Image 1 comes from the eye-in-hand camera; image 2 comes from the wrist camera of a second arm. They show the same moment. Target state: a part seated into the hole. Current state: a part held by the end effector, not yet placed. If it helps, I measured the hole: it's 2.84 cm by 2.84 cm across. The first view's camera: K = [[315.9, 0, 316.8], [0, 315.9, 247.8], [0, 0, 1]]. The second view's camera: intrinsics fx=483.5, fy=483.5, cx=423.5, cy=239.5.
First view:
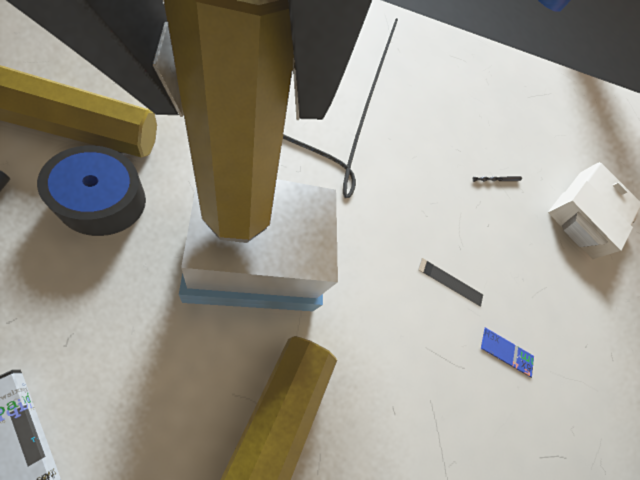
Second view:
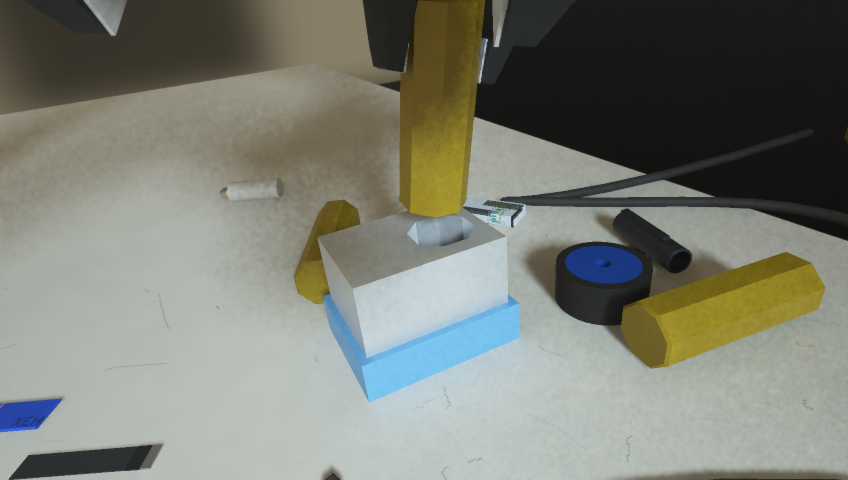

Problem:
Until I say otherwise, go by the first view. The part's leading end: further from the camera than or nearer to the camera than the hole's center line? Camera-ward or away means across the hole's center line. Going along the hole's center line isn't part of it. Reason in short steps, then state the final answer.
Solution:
The first view: tip at (237, 212), hole at (236, 213)
The second view: tip at (432, 203), hole at (441, 229)
Let g be the gap along the axis, d the offset away from the first view's camera, and s the offset to the right in the first view
s ≈ 0.4 mm
In the first view it looks 0.4 mm out along the axis: 0.46 g + 0.89 d = 0.4
In the second view it looks 12.1 mm out along the axis: 0.89 g - 0.41 d - 0.18 s = 12.1
Solving: g = 11.2 mm, d = -5.3 mm
Answer: nearer
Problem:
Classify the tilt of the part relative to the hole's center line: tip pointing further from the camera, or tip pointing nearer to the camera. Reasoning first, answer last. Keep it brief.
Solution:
If it were straight, the part would be seen about 28° from end-on
It's seen about 36° from end-on
Its top leans 36 - 28 = 8° further from the camera, so its tip points nearer to the camera
Answer: nearer
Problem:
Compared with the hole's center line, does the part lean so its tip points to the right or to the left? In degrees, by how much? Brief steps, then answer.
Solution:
Tip at (237, 212)
50 mm back along its center line: (237, 111)
If it were straight, that would be at (250, 131)
The difference has a component of 15.9 px to the left
At about 3.63 px/mm, that's 15.9 / 3.63 = 4.4 mm
Its top leans asin(4.4 / 50) = 5° that way, so its tip points to the right
Answer: 5° right
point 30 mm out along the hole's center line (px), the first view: (242, 176)
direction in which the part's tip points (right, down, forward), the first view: [-0.21, 0.50, 0.84]
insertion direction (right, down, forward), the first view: [-0.29, 0.36, 0.88]
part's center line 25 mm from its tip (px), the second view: (435, 150)
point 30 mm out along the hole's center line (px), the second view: (435, 165)
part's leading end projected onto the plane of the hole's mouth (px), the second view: (435, 225)
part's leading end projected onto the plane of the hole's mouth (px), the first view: (236, 224)
